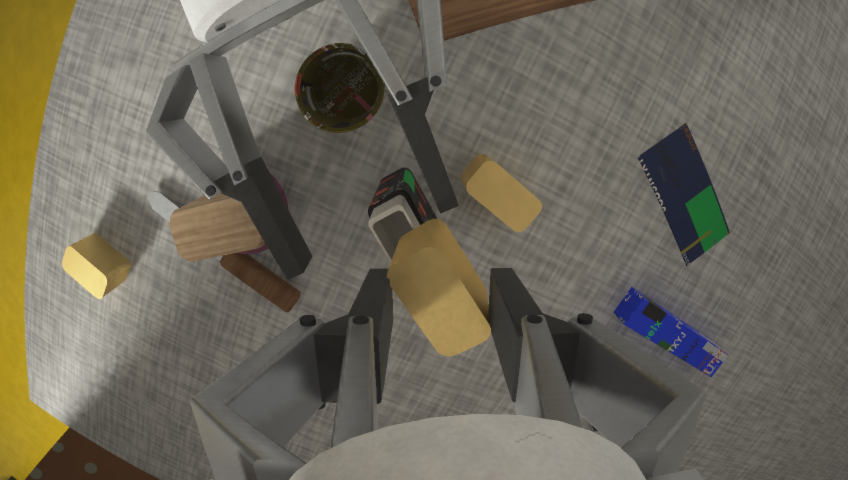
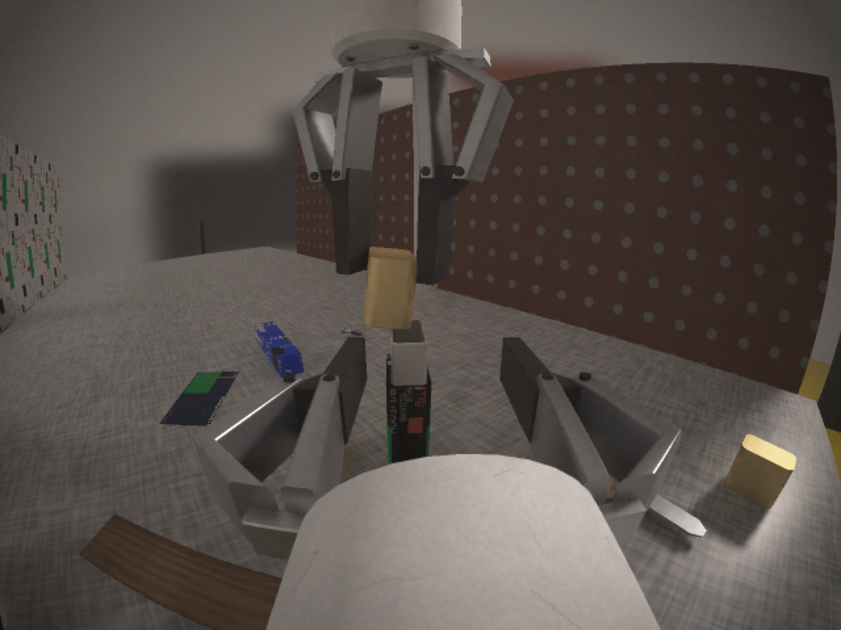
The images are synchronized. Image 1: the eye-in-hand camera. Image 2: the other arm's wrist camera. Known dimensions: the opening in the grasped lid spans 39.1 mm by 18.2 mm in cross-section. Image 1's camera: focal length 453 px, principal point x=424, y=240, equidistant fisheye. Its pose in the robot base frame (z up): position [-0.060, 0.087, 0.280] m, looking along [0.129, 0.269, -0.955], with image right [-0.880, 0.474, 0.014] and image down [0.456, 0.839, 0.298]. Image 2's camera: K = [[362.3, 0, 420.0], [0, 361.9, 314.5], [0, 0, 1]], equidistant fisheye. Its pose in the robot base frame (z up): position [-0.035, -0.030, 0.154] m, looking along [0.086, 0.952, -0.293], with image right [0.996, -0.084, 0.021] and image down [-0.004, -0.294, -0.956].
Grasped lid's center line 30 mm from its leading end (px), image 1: x=440, y=301
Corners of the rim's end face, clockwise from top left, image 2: x=390, y=319, x=421, y=318, x=428, y=344, x=390, y=344
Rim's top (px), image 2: x=407, y=330
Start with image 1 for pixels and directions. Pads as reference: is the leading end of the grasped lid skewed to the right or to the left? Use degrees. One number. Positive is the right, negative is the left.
4
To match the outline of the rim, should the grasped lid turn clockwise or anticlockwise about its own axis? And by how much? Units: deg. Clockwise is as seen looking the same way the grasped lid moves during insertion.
Clockwise, 4°
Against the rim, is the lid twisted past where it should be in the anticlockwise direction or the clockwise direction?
anticlockwise
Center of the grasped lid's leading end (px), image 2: x=385, y=314
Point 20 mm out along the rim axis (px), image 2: x=407, y=291
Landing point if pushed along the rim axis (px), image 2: x=385, y=321
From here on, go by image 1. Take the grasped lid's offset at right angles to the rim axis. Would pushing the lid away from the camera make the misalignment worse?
Yes
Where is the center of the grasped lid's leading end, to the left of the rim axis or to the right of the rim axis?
Right
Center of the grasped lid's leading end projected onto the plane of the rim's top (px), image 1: x=442, y=266
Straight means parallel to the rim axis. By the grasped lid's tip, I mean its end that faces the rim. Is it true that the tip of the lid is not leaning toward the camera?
No
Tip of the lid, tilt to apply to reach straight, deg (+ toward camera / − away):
-2°
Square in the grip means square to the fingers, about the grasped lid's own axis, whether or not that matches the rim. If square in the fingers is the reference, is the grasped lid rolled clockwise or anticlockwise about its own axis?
Anticlockwise
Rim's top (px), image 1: x=404, y=249
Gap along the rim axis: 3.7 mm
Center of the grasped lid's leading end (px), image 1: x=443, y=269
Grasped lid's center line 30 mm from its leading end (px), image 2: x=391, y=259
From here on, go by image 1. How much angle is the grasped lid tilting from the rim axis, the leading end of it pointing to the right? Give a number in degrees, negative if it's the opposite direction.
5
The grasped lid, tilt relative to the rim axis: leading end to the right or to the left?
Right
